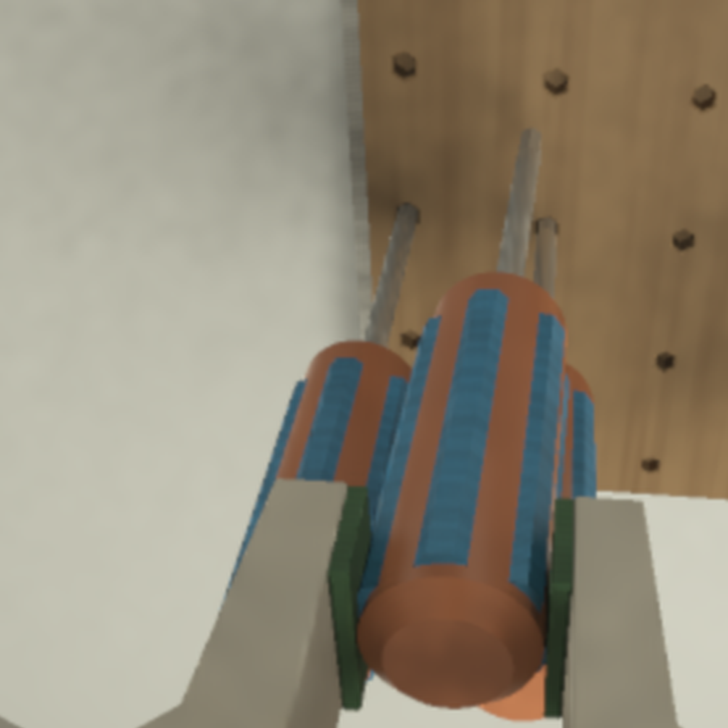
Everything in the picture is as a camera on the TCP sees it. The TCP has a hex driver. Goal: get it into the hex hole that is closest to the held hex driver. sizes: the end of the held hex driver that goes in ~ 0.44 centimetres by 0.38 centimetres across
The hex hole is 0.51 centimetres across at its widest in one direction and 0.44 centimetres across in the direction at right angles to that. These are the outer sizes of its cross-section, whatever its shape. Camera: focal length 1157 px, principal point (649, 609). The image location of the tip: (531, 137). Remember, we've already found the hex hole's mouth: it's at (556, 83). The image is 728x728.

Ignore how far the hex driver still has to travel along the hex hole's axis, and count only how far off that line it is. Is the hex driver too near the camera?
No

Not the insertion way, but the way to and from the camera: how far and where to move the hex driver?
5.3 mm closer to the camera

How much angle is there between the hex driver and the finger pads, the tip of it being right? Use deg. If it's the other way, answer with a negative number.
+2

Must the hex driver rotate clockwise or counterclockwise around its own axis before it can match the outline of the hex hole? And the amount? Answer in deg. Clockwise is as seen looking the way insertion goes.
Hard to tell from this view: probably between 23° clockwise and 6° counterclockwise. I'd look again from closer, or from another side.

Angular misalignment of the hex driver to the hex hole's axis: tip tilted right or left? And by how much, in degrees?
right, 2°
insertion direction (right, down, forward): [-0.04, -0.69, 0.72]
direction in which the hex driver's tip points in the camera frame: [-0.01, -0.69, 0.73]
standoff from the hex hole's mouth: 15.6 mm
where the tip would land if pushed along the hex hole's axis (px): (534, 107)
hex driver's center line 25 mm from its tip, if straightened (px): (526, 192)
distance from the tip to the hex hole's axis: 6.6 mm
